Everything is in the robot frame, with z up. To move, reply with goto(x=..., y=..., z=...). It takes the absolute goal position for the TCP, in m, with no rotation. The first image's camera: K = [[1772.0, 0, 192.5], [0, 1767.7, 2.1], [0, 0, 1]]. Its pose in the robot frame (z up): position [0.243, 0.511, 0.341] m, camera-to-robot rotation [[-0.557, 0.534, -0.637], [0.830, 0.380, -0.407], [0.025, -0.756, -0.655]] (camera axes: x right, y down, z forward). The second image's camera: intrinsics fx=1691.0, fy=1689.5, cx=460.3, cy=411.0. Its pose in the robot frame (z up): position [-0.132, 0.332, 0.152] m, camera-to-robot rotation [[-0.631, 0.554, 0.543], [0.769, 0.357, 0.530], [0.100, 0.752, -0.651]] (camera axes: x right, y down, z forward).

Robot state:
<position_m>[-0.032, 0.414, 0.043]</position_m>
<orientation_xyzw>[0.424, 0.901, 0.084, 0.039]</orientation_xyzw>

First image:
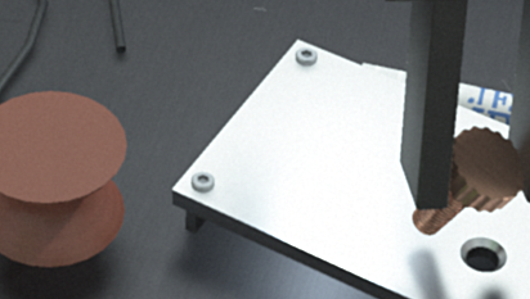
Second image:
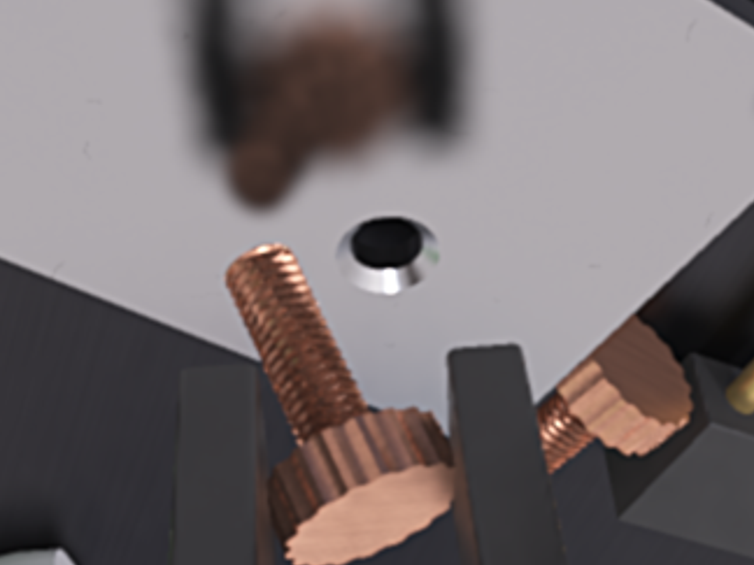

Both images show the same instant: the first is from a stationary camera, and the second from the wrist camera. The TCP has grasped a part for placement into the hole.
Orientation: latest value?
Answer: [0.424, 0.901, 0.084, 0.039]

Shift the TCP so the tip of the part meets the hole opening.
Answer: goto(x=-0.036, y=0.428, z=0.037)

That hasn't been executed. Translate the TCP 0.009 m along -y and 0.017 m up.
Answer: goto(x=-0.032, y=0.405, z=0.060)
